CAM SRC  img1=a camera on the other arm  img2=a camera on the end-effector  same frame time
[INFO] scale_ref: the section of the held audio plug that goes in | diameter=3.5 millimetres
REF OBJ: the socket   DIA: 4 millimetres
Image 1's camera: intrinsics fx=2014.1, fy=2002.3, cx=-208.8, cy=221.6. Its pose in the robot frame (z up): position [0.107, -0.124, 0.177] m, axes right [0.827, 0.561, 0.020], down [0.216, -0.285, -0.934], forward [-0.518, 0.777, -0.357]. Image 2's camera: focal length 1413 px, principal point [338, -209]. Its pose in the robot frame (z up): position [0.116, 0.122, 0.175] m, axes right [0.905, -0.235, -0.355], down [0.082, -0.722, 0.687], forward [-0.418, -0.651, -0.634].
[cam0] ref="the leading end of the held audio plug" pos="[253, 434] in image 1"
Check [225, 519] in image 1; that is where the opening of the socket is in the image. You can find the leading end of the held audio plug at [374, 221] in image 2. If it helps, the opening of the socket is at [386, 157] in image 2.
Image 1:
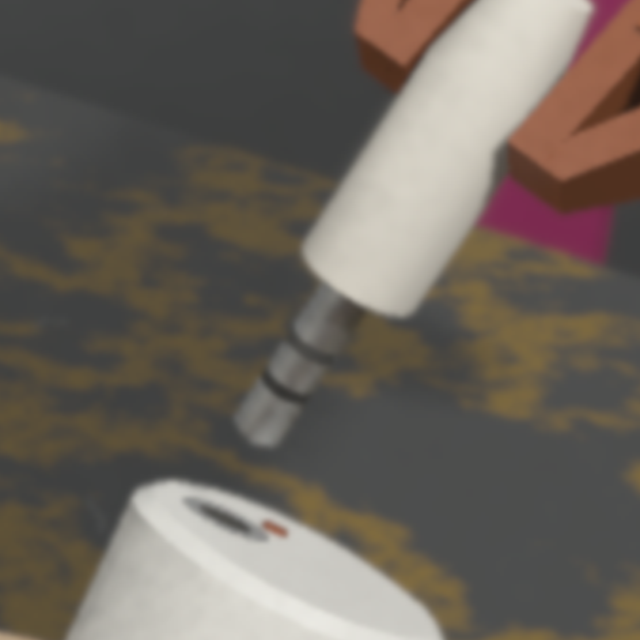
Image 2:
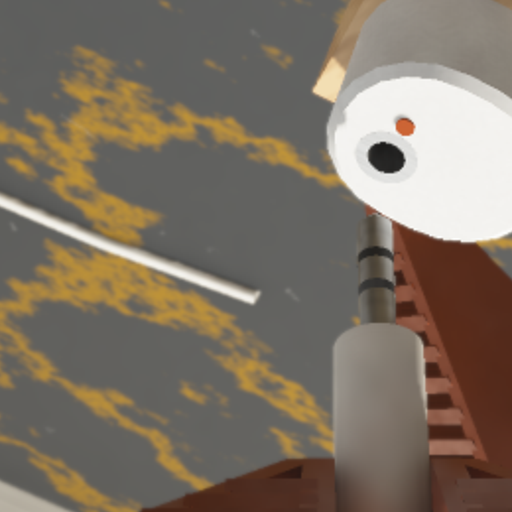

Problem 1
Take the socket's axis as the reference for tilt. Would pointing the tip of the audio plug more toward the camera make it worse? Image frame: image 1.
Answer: No
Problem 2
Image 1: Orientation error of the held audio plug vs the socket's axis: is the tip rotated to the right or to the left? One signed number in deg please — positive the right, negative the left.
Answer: -7
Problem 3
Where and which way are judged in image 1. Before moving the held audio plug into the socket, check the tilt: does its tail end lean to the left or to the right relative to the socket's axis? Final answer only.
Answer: Right
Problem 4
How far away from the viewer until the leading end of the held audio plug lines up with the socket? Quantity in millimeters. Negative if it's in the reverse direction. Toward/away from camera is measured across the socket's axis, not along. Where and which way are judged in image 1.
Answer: 2.4
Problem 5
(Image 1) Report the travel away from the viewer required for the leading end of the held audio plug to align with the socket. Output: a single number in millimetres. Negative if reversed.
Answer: 2.4
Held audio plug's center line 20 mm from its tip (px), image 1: [406, 204]
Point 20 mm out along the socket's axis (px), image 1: [345, 265]
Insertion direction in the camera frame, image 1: [-0.38, 0.91, 0.18]
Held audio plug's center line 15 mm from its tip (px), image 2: [378, 358]
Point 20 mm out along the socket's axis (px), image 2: [345, 297]
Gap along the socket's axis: 6.9 mm
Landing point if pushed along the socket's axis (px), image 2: [387, 176]
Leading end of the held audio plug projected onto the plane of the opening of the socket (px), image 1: [212, 521]
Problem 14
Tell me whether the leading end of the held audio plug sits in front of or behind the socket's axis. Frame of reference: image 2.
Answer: Behind
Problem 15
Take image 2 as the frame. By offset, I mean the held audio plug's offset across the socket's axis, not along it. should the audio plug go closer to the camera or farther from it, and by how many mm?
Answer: closer to the camera, 2.4 mm
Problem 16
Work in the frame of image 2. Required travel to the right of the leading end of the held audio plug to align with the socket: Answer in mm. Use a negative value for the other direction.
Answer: -0.7
